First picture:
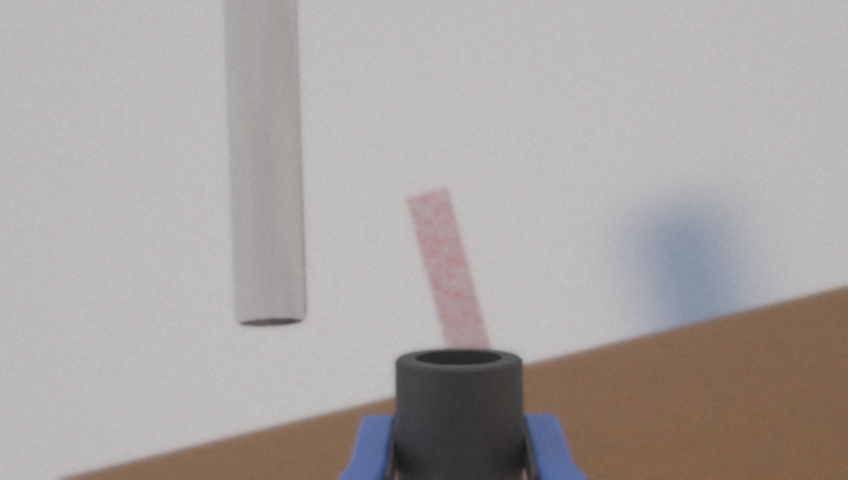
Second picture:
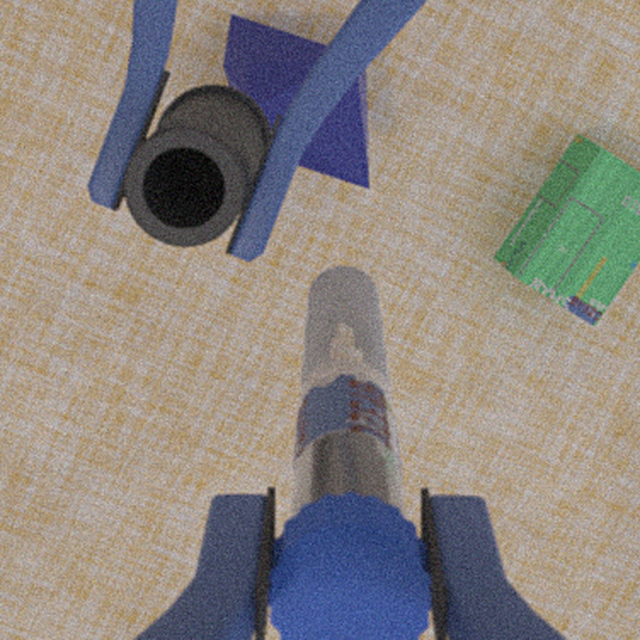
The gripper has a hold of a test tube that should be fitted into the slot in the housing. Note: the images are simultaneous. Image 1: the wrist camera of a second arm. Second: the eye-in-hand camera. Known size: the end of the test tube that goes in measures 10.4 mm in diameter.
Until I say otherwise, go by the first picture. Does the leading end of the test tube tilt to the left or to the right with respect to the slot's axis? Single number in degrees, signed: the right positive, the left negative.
1
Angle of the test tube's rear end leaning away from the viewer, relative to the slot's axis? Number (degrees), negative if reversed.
0
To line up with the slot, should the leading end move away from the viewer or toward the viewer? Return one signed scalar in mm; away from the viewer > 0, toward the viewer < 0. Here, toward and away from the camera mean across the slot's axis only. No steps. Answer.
-9
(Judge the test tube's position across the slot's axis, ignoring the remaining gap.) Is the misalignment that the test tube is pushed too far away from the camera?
Yes
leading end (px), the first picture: (271,322)
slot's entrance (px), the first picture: (458,357)
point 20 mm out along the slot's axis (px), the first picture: (456,211)
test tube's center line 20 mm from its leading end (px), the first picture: (266,183)
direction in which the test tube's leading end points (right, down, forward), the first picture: [0.03, 1.00, 0.04]
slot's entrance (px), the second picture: (183,188)
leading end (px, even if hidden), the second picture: (343,299)
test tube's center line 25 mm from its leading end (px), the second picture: (344,346)
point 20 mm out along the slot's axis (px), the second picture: (166,213)
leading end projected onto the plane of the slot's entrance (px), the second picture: (343,292)
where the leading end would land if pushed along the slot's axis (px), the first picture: (271,352)
